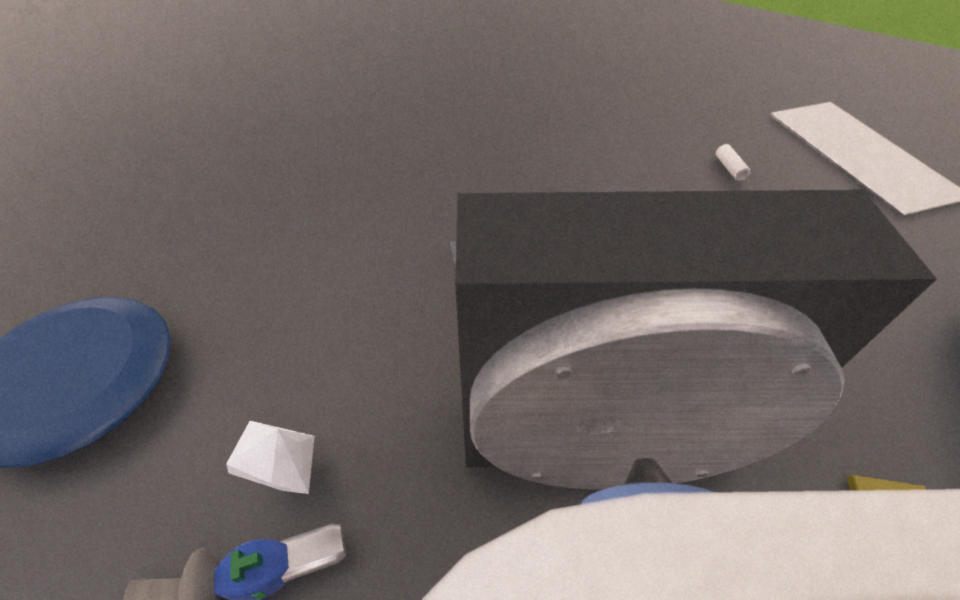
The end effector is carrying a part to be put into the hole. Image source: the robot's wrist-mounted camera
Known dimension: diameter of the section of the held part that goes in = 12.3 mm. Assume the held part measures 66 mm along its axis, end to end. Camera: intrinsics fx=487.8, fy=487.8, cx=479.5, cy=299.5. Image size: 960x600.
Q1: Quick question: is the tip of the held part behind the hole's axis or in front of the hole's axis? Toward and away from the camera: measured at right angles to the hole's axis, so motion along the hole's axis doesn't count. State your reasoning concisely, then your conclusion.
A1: Leading end at [645, 463], hole at [598, 425]
Gap along the axis ≈ 25.5 mm
Pushed straight in, it lands at [622, 367]
Its miss has a component of 53.1 px toward the viewer
Scale that way ≈ 1.62 px/mm
Offset = 53.1 / 1.62 = 32.8 mm
=> in front

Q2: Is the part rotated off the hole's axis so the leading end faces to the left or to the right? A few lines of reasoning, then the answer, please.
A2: Leading end at [645, 463]
10 mm back along its center line: [651, 508]
If it were straight, that would be at [655, 508]
The difference has a component of 4.1 px to the left
At about 4.81 px/mm, that's 4.1 / 4.81 = 0.9 mm
Its back end leans asin(0.9 / 10) = 5° that way, so its leading end points to the right
=> right

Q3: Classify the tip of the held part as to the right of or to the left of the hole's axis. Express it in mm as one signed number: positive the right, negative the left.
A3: 10.0

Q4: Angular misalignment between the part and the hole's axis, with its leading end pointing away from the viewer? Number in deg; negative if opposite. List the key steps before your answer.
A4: If it were straight, the part would be seen about 70° from end-on
It's seen about 67° from end-on
Its back end leans 70 - 67 = 3° toward the viewer, so its leading end points away from the viewer
=> 3

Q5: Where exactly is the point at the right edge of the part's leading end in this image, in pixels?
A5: [658, 462]

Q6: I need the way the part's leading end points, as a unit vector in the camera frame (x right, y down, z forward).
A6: [0.08, -0.75, 0.65]

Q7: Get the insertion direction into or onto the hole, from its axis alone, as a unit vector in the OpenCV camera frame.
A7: [-0.01, -0.77, 0.64]

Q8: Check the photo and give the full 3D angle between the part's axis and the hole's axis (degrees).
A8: 6
